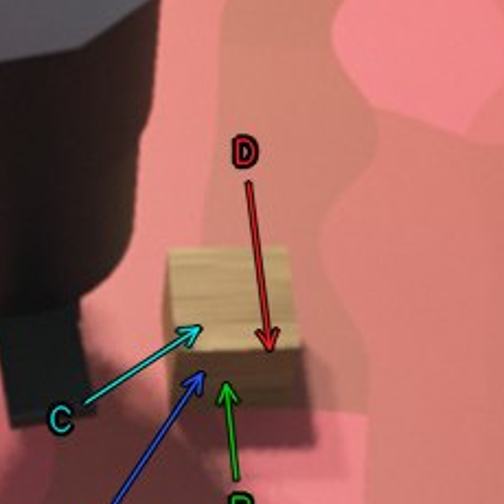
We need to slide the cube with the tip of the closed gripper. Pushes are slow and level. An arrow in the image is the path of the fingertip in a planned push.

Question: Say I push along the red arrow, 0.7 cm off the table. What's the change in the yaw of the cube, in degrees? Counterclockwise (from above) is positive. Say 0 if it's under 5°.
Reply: -43
